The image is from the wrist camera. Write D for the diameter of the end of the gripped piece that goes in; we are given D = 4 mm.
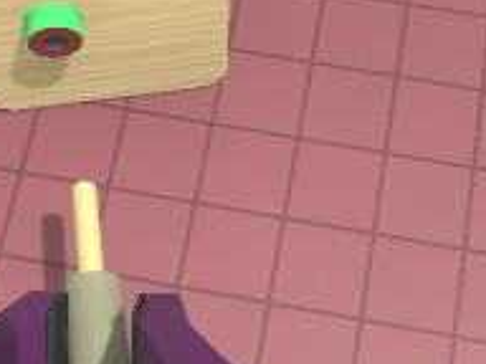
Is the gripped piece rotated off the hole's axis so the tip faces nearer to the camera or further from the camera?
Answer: Further
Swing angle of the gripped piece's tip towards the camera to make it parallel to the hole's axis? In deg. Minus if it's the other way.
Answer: +6
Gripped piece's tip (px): (83, 185)
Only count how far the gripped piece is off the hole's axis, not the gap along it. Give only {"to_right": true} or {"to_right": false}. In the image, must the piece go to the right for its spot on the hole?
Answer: {"to_right": false}
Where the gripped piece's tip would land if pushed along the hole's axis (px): (69, 51)
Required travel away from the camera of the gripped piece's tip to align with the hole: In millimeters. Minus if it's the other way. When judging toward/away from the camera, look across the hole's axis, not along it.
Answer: -3.1
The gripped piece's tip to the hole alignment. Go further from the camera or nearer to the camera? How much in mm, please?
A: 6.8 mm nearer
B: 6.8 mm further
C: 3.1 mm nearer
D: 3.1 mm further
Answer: C
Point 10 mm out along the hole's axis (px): (60, 94)
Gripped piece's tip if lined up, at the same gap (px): (68, 178)
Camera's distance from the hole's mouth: 17.6 cm
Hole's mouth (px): (55, 42)
